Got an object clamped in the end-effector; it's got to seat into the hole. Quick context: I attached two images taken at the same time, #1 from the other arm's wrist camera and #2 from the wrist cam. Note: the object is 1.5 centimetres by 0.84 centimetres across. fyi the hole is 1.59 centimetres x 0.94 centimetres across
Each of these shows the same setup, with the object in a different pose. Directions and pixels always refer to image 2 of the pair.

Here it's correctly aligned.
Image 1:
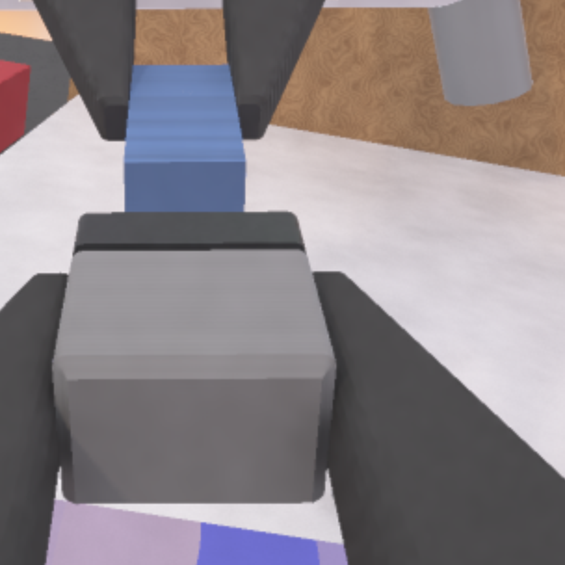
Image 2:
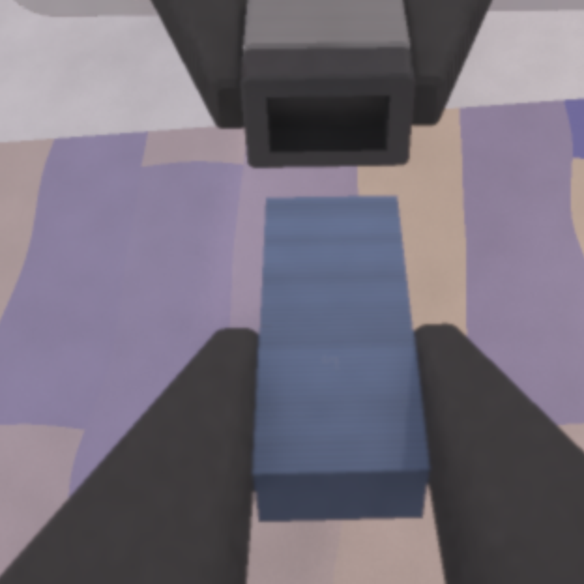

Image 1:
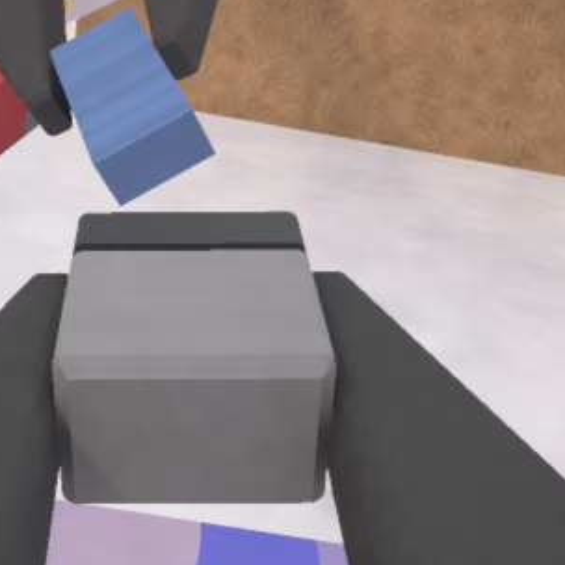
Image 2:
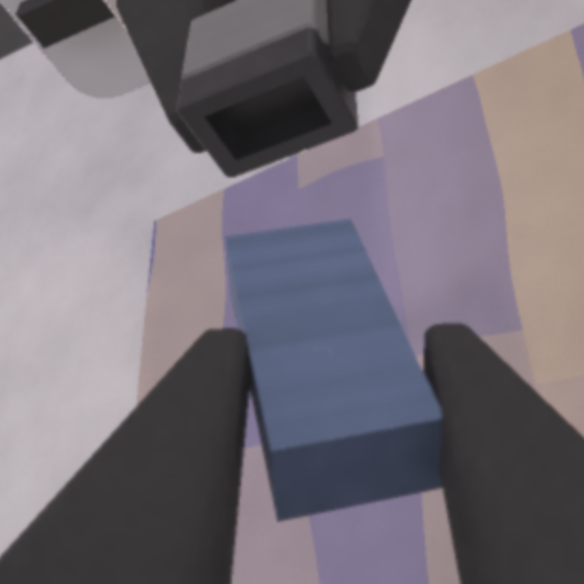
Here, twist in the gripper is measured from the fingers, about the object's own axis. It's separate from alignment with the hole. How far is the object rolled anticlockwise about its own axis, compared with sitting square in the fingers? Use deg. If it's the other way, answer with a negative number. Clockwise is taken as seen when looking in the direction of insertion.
1
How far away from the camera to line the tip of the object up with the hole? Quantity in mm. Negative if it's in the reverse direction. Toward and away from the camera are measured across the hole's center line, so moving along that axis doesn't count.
1.6
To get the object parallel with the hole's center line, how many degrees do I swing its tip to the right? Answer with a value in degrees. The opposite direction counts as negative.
10
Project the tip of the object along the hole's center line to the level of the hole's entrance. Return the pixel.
(292, 112)
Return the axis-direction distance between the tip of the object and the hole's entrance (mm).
27.9 mm

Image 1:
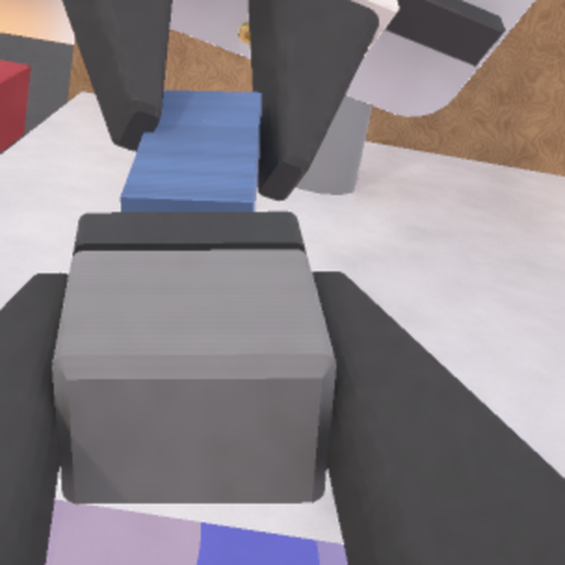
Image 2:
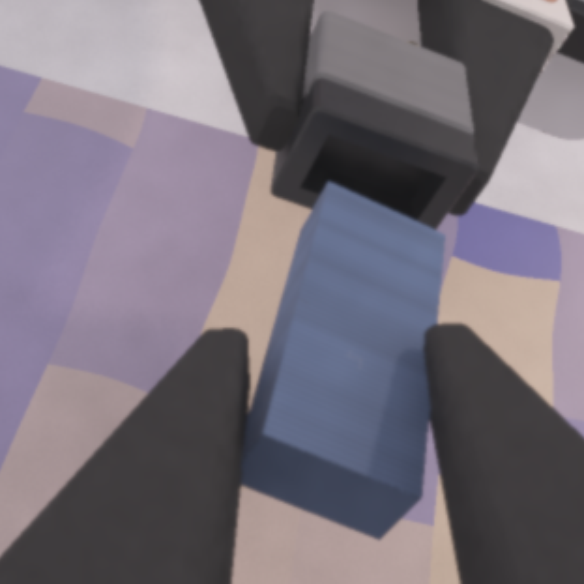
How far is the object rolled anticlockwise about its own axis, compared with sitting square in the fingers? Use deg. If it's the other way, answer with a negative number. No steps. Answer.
-24
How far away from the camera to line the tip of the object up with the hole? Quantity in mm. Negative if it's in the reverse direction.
-0.1
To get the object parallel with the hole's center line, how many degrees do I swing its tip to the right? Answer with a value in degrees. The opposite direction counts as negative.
-7
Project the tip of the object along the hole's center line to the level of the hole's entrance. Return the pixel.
(372, 183)
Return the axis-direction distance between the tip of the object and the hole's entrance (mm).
8.7 mm
